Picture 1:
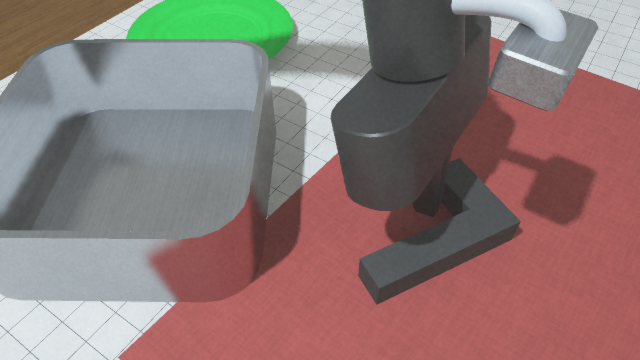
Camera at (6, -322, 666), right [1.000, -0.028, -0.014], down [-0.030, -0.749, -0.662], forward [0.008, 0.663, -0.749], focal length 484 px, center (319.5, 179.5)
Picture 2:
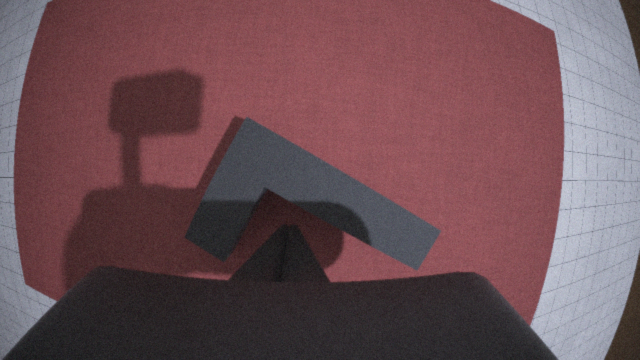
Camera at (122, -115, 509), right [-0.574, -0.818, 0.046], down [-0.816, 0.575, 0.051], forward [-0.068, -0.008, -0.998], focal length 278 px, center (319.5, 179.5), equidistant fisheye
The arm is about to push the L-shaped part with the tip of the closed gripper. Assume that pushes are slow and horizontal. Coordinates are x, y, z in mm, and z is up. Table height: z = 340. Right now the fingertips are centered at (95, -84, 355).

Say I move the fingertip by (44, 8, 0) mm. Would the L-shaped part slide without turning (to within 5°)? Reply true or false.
false

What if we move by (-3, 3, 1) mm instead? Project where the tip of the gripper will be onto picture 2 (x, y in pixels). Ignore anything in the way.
(289, 244)

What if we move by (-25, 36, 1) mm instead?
(266, 300)

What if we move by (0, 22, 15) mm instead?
(254, 266)
